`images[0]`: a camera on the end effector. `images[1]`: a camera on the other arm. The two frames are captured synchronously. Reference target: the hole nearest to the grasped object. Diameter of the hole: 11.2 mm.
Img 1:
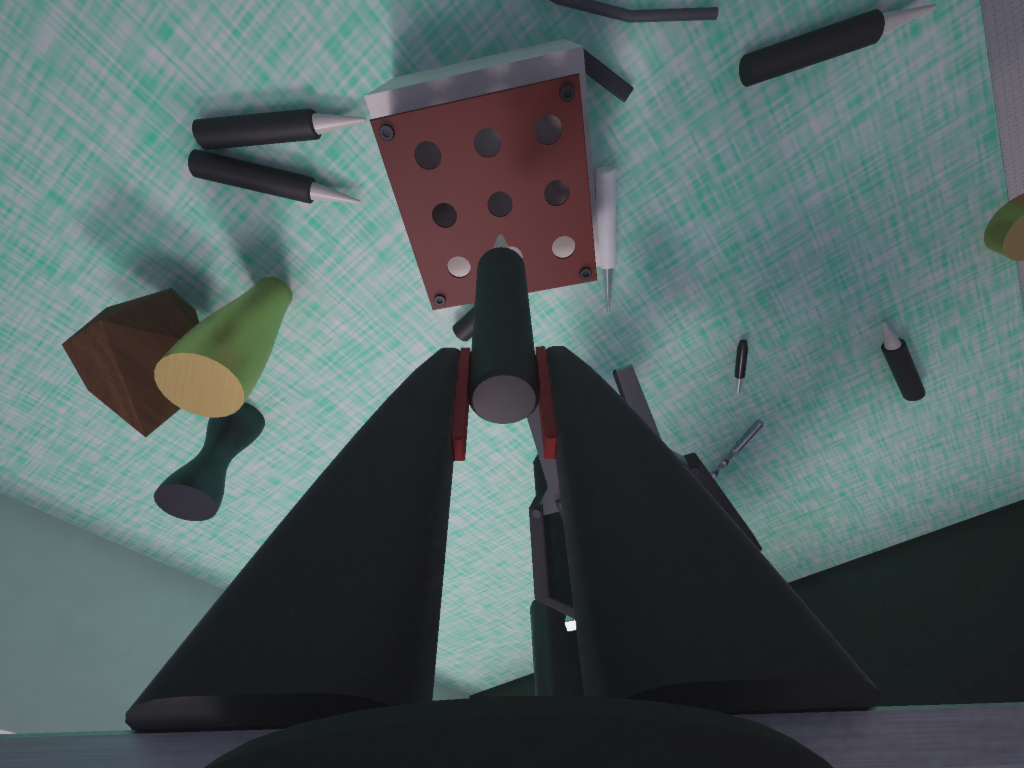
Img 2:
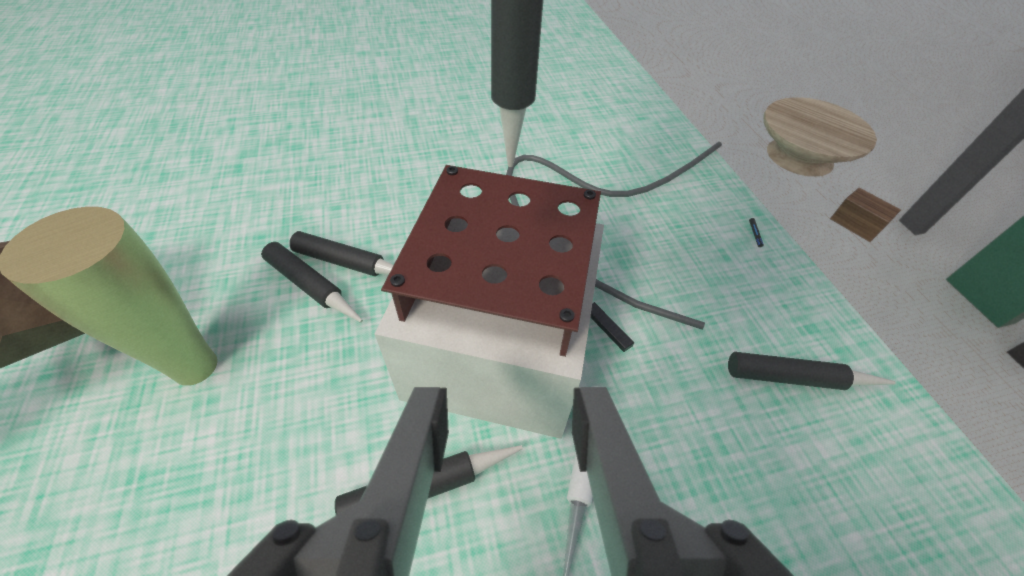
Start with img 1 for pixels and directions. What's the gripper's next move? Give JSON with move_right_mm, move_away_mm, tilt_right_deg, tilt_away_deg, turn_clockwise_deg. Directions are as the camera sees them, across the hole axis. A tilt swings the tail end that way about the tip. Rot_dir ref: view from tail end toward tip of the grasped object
{"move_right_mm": 0.0, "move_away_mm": 0.1, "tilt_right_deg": 0, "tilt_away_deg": 0, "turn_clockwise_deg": 0}
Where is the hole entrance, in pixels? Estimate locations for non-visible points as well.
(500,204)
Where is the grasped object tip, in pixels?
(500,237)
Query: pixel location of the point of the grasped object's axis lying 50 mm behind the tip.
(501,300)
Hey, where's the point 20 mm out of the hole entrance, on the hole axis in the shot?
(500,220)
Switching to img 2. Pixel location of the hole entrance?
(507,233)
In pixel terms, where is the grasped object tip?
(510,165)
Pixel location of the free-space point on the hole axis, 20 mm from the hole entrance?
(509,200)
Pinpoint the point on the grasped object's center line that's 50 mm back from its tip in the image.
(515,35)
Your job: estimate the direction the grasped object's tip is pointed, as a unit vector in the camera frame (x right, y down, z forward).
[-0.03, 0.62, 0.78]
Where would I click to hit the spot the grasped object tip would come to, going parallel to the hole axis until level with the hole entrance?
(507,233)
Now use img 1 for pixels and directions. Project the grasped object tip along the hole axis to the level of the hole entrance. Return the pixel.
(500,204)
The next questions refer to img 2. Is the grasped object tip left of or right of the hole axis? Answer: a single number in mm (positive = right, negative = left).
0.0
